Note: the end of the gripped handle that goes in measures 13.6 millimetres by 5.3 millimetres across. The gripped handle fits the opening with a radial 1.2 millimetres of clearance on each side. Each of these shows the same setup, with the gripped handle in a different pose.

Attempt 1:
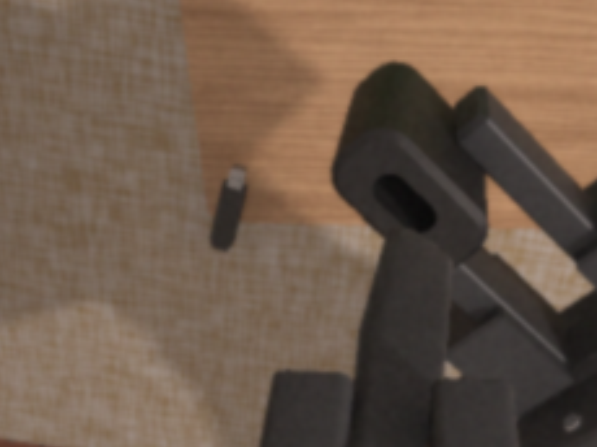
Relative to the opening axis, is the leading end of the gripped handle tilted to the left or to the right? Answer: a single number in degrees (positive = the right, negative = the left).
2

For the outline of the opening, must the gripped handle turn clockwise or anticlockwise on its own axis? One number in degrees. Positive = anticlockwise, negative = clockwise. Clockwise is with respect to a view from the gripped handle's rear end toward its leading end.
-14

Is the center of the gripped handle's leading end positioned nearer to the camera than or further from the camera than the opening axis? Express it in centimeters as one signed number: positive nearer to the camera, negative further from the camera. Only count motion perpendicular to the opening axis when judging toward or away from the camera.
0.3

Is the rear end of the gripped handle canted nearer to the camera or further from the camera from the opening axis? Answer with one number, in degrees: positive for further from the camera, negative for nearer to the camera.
-9

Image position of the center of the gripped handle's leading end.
(420, 244)

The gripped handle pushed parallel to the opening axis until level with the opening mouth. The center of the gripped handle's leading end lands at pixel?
(424, 193)

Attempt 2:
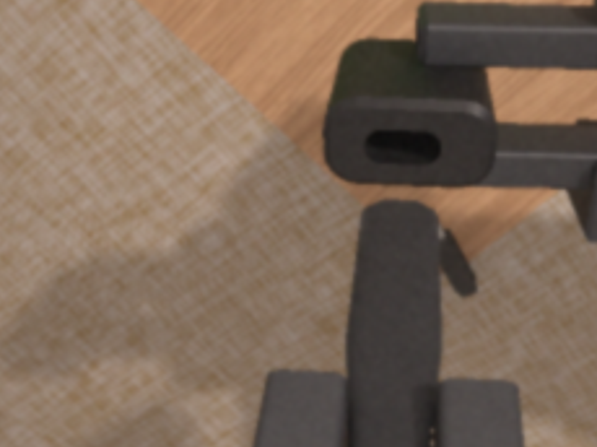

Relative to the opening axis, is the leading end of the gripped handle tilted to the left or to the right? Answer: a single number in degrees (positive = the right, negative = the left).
0

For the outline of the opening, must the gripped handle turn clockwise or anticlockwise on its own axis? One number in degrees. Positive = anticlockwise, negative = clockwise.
0

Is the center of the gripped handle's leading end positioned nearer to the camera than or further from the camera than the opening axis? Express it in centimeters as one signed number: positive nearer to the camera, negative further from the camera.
0.0

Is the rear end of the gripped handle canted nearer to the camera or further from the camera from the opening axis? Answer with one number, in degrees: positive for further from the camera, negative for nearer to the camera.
0

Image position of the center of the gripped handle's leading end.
(400, 207)

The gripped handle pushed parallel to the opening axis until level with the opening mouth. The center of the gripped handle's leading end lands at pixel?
(402, 147)

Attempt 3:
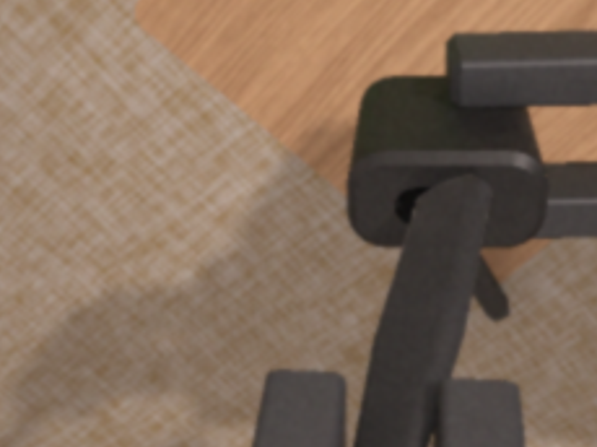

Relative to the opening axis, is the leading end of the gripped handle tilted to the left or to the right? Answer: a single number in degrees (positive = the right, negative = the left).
10

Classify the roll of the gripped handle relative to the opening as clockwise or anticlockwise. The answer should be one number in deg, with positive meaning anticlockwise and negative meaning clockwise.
26

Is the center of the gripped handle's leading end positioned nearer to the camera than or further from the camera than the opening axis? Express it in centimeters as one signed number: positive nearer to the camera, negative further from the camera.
0.4

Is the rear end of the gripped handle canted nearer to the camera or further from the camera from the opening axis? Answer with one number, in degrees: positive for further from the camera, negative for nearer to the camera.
5

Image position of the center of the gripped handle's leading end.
(456, 186)

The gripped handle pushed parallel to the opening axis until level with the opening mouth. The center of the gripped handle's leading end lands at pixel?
(456, 183)
